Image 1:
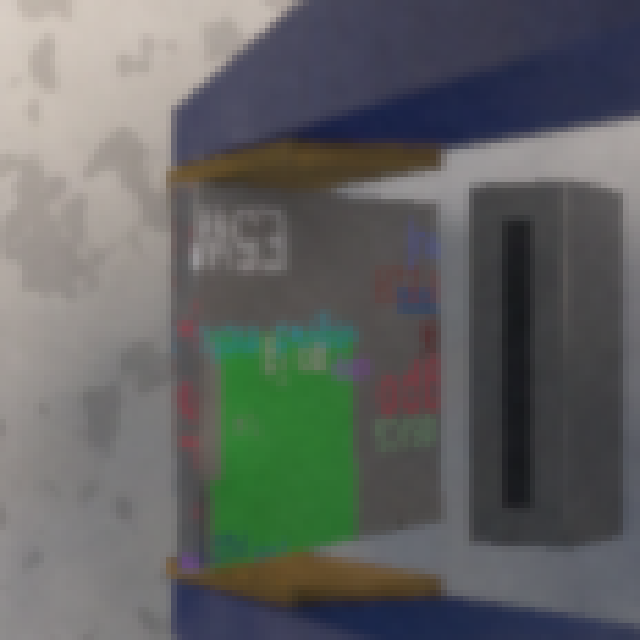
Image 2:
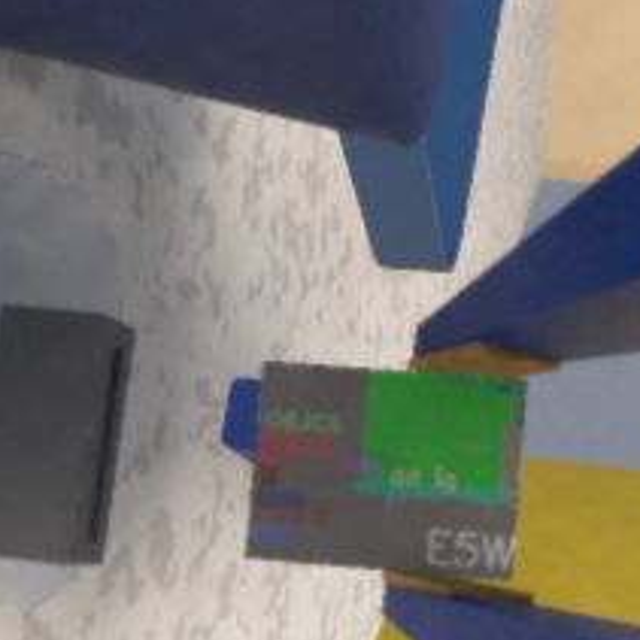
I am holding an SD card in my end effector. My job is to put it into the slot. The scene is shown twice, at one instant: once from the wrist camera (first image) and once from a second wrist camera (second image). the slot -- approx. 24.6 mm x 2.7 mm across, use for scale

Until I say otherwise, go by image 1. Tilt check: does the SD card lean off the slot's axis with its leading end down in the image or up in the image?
up

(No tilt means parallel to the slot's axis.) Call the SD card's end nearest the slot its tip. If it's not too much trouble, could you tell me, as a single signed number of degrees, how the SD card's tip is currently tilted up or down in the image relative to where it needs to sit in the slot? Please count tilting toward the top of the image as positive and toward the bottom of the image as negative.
+2°

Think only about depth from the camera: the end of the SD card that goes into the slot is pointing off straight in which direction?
Toward the camera

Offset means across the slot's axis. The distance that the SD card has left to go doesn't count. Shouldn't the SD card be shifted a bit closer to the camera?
No

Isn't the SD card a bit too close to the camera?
Yes
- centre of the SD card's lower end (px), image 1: (429, 362)
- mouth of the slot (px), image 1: (517, 363)
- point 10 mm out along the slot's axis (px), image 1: (468, 363)
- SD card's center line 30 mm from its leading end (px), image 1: (203, 376)
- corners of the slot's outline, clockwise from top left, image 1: (502, 219), (532, 217), (532, 509), (502, 508)
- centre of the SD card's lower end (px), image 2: (255, 459)
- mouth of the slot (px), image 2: (105, 442)
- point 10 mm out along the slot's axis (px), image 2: (181, 451)
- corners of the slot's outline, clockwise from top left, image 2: (113, 343), (123, 348), (96, 541), (86, 540)
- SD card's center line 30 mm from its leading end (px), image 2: (502, 479)
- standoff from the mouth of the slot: 20.1 mm
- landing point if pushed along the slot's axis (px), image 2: (100, 442)
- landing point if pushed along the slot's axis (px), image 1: (531, 363)
